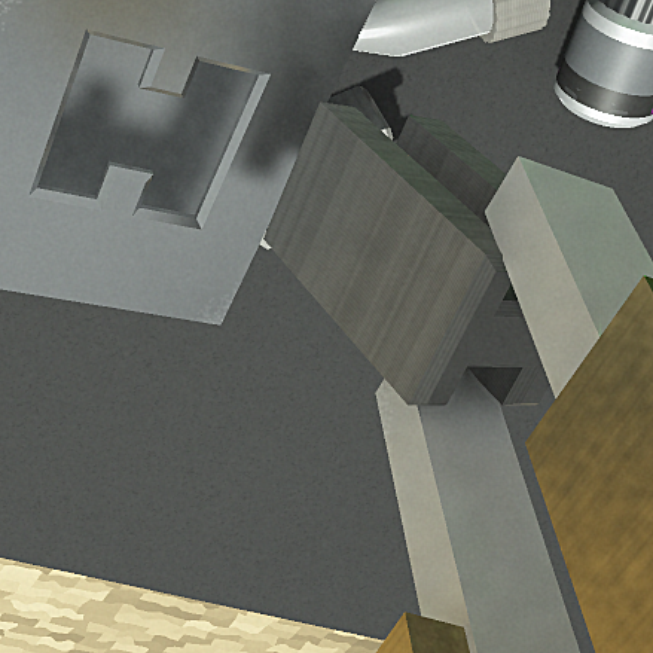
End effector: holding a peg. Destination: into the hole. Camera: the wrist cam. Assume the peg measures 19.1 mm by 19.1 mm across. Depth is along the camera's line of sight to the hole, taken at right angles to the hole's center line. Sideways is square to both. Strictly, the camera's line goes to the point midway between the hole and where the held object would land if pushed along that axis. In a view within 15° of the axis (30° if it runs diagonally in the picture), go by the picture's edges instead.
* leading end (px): [347, 174]
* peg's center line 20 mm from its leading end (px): [435, 260]
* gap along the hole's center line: 3.9 mm
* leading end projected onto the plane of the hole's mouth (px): [338, 157]
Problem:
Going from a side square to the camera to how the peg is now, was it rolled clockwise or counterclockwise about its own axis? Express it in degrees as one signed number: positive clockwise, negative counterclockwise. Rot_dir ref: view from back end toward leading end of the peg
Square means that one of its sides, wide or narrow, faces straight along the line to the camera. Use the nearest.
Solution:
-28
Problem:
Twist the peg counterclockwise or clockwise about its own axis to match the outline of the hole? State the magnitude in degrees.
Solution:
1° counterclockwise
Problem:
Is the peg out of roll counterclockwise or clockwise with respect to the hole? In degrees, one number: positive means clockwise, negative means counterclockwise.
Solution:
+1
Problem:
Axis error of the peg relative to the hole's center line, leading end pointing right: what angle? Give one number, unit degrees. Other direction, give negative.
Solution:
-13
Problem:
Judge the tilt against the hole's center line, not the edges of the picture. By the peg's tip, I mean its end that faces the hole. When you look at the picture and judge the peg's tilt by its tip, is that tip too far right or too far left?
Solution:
The tip is too far left.
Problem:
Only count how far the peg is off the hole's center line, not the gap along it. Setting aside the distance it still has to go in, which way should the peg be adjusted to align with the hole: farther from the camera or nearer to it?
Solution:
Nearer
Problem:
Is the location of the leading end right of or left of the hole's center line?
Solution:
right
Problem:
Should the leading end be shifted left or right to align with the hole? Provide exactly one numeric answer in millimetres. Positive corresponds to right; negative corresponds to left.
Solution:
-20.7
